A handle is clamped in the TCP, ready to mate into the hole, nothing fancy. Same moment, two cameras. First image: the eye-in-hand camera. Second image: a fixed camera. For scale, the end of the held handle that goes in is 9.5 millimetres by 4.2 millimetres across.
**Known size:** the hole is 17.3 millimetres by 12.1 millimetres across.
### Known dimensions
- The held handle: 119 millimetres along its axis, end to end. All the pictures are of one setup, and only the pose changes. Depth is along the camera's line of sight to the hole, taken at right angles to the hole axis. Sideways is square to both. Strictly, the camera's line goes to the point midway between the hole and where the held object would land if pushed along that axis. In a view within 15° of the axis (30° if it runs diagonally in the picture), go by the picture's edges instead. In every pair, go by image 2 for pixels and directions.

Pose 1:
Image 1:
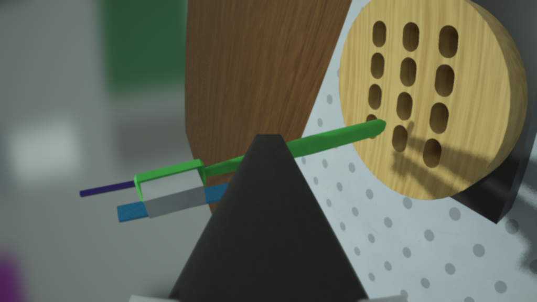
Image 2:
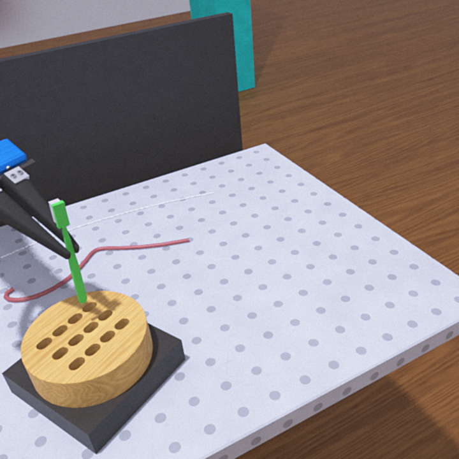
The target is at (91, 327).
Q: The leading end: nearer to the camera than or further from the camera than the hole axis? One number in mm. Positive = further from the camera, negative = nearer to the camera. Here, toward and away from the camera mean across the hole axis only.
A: 10.4

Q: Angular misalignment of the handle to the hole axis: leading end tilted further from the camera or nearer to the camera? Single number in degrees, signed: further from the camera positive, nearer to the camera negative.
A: -1.6

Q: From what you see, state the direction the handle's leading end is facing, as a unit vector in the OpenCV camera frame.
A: [0.04, 0.84, 0.54]

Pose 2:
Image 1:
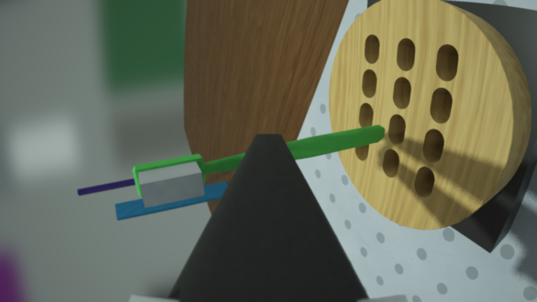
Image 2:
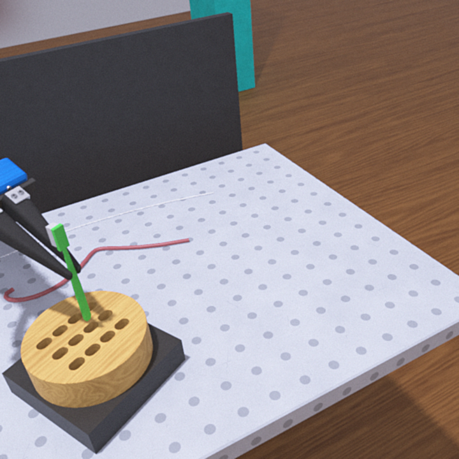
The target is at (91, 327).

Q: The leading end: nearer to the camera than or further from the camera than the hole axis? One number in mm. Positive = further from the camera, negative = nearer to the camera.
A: 0.0

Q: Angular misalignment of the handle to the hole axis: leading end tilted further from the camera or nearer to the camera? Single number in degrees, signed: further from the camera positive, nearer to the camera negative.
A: 0.0

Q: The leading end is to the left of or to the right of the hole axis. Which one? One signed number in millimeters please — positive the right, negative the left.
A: 0.0

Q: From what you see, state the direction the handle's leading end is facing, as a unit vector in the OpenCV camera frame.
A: [0.08, 0.81, 0.58]
